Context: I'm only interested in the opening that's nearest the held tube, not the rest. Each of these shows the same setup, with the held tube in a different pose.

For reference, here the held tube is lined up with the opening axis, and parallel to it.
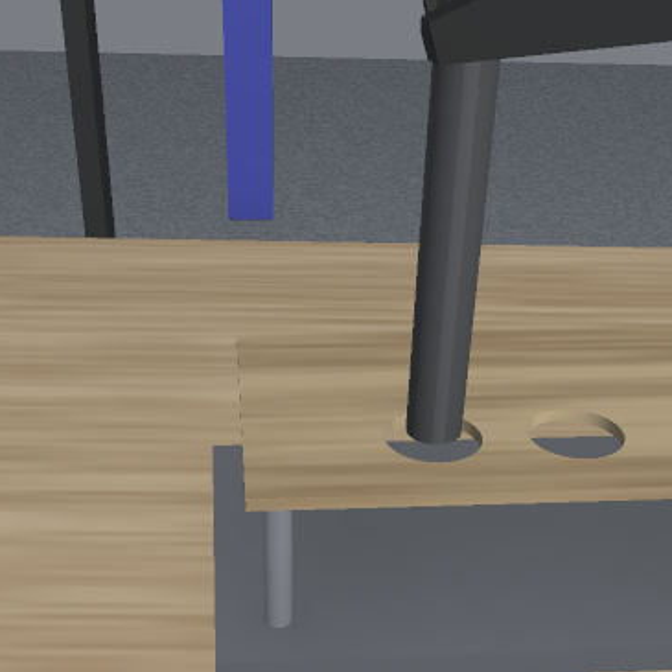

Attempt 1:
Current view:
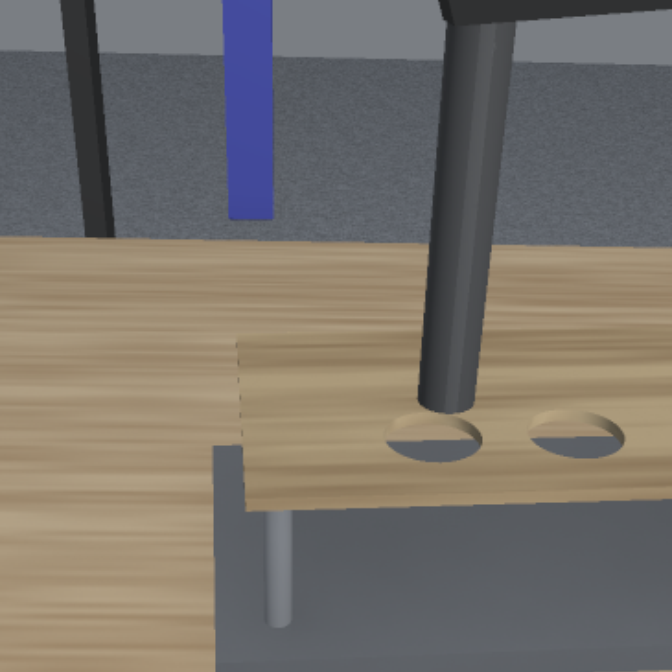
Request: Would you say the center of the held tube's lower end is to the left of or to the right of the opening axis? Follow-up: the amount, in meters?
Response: Right, 0.0017 m
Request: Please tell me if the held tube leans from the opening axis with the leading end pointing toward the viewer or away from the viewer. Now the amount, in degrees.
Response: 0°
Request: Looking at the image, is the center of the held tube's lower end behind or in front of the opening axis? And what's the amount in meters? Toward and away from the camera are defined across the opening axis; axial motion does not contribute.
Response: In front, 0.0003 m

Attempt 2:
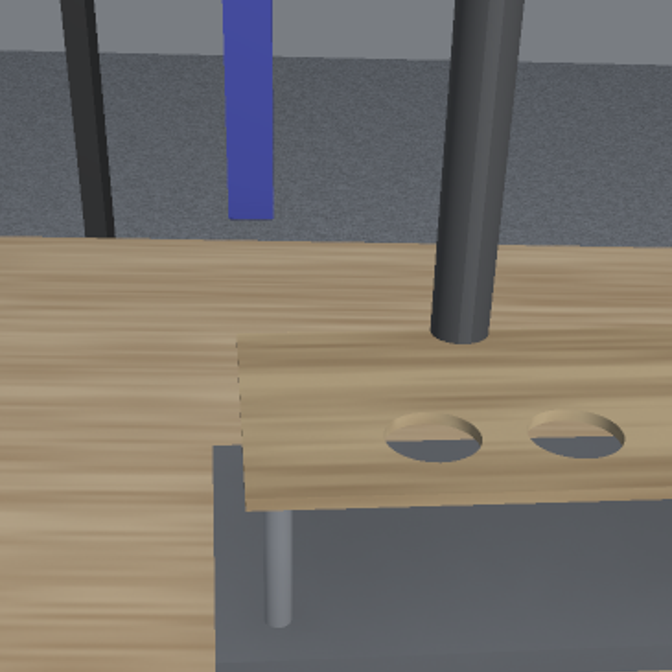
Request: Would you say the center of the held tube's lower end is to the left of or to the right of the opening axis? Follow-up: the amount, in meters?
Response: Right, 0.0029 m
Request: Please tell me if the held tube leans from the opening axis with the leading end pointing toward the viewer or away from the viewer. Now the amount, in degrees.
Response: 0°
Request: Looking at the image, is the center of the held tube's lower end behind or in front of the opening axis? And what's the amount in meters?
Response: Behind, 0.0029 m
